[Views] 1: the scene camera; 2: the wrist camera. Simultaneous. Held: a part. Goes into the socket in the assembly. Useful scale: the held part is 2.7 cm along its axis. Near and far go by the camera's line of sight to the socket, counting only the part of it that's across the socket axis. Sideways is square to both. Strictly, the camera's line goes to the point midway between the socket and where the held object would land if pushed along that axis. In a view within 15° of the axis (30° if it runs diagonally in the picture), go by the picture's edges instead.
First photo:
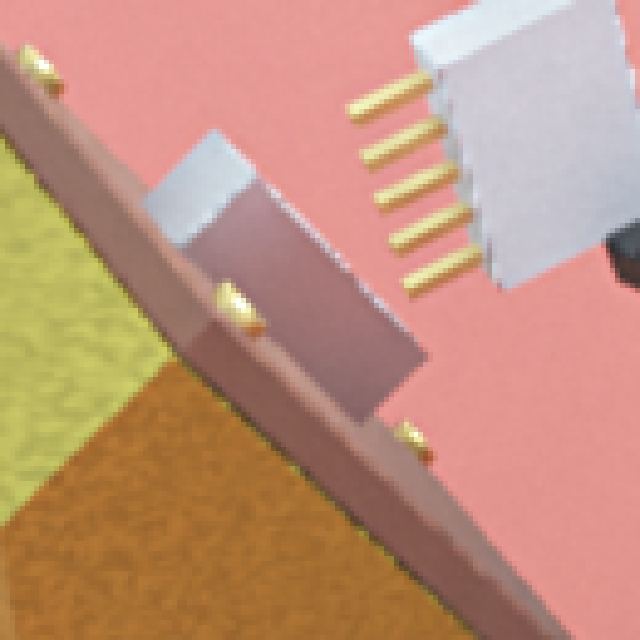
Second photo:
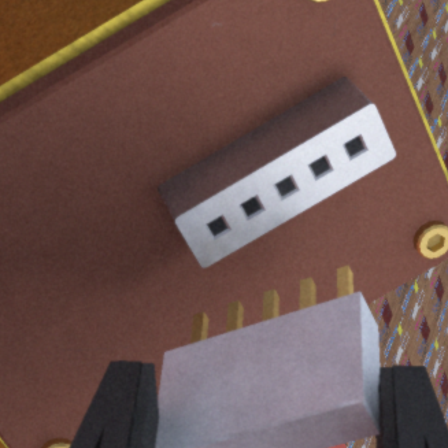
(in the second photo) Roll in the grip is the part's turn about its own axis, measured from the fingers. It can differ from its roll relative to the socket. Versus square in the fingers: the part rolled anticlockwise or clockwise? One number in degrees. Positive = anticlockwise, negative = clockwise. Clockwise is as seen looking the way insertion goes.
23
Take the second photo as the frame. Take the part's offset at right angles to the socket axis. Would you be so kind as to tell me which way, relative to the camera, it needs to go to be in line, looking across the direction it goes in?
Toward the camera
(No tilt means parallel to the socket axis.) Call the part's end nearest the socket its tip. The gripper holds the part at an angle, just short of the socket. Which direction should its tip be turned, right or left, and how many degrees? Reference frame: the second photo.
Left, 21 degrees
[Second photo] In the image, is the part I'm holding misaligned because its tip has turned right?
Yes
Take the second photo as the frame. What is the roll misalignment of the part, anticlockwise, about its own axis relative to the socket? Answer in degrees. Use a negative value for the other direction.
0
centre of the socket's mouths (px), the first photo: [325, 245]
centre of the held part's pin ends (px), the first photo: [379, 206]
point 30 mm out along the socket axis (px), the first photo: [561, 13]
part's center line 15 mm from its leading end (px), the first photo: [516, 138]
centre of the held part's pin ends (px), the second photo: [271, 294]
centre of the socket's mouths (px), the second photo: [286, 187]
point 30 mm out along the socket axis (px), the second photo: [374, 307]
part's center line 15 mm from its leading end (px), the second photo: [267, 374]
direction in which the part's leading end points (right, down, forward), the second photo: [0.08, -0.68, 0.73]
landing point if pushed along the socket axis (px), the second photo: [257, 272]
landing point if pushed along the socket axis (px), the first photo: [334, 250]
